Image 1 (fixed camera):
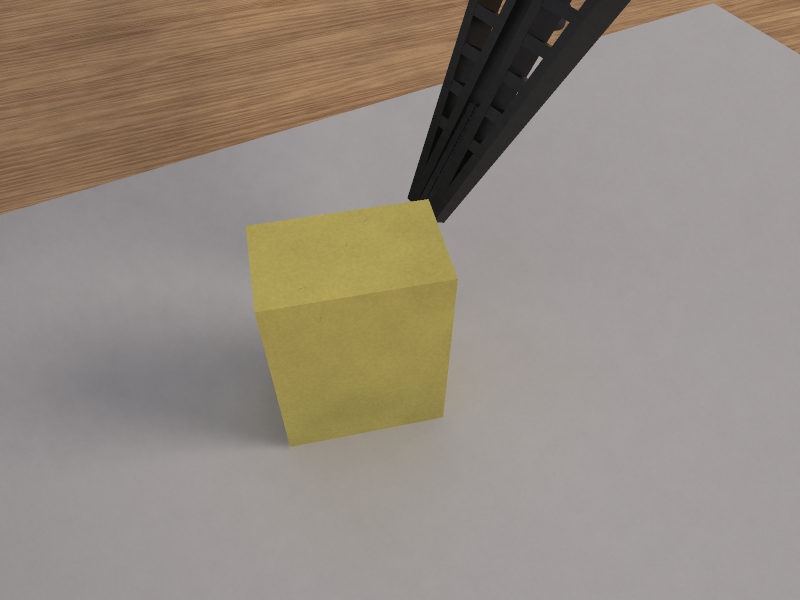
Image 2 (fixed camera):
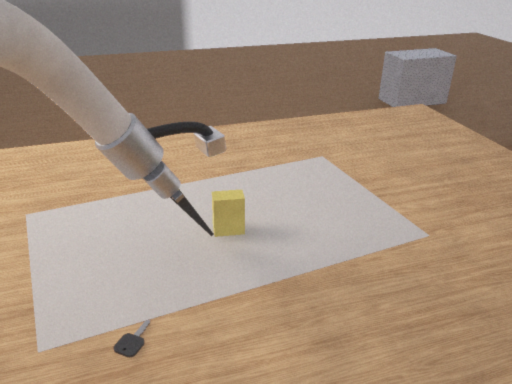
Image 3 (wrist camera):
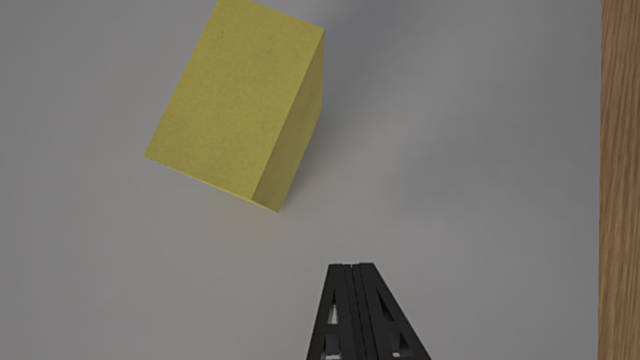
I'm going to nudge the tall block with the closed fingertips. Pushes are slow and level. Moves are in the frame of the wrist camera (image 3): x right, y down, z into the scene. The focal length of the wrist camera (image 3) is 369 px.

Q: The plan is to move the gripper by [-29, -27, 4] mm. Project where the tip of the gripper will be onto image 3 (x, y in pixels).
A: [259, 180]

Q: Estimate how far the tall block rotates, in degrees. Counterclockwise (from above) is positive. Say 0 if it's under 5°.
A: -23
